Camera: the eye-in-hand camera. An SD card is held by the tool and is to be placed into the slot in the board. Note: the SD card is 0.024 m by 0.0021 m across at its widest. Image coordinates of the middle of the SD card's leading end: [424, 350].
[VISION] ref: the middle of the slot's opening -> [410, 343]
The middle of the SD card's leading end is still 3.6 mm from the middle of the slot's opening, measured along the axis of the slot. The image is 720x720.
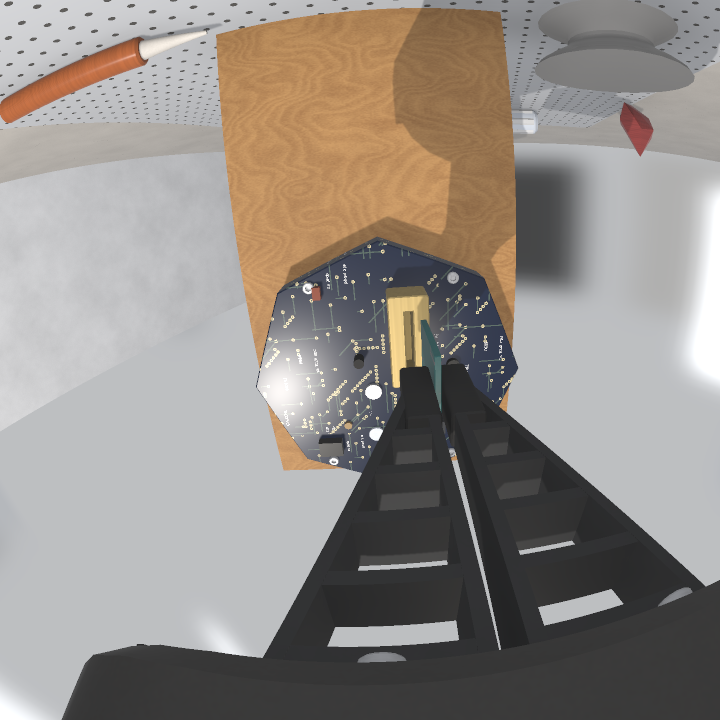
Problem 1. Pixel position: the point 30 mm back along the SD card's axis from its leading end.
[437, 389]

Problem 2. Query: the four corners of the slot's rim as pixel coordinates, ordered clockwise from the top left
[404, 312], [412, 312], [415, 373], [407, 373]

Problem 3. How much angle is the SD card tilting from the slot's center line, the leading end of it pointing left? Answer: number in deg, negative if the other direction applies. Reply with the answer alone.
0.4

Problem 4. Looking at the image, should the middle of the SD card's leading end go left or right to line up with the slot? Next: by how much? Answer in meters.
left, 0.0045 m

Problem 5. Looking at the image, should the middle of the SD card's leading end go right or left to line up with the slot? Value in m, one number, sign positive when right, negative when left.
-0.0045

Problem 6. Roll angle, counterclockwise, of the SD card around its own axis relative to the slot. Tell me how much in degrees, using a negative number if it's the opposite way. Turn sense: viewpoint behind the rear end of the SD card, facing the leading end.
0.0

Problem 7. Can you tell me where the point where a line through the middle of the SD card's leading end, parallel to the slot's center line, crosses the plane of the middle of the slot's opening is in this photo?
[423, 346]

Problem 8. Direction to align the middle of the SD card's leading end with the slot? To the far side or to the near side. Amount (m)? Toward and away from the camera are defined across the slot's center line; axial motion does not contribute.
near side, 0.0024 m

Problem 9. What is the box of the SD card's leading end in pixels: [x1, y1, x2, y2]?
[420, 319, 427, 379]

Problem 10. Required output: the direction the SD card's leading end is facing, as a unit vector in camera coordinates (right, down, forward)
[-0.01, -0.42, 0.91]

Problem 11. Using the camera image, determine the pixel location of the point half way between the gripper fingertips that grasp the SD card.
[432, 380]

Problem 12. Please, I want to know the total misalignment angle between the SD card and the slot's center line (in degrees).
0.6 deg
